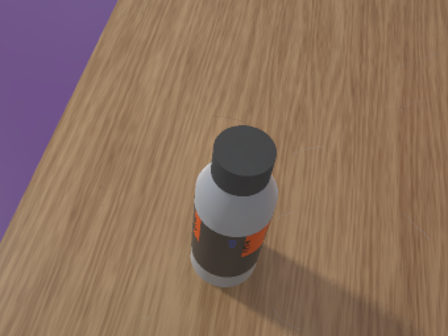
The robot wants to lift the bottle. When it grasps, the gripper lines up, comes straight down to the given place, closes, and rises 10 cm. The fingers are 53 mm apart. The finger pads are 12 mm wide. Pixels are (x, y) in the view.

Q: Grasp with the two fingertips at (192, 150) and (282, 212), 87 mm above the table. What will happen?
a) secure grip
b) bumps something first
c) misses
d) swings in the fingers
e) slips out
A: a
